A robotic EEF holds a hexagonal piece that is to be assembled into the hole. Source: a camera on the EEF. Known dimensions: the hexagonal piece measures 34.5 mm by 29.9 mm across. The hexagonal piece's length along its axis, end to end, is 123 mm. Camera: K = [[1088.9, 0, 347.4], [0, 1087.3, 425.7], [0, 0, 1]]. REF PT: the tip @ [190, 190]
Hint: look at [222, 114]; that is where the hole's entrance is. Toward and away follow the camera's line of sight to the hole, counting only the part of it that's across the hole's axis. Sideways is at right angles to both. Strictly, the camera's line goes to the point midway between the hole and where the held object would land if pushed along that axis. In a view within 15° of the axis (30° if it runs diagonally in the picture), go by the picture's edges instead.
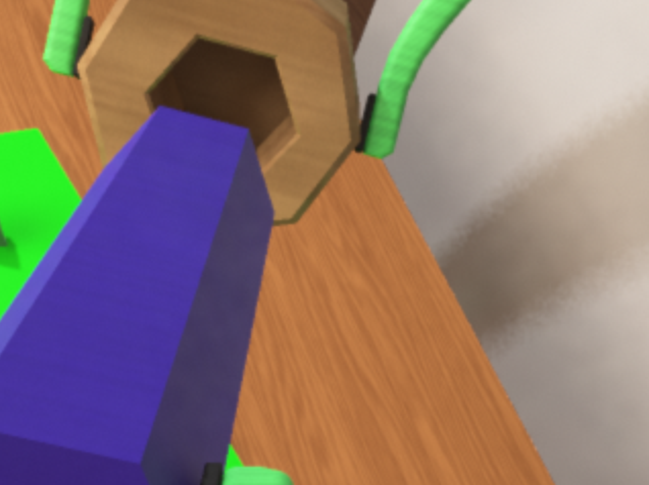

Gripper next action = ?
It's lined up and straight, so push it straight in.
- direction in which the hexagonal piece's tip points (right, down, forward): [0.00, -0.50, 0.87]
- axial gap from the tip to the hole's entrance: 60.8 mm
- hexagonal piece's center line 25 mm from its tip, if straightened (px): [171, 234]
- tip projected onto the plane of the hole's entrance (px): [222, 115]
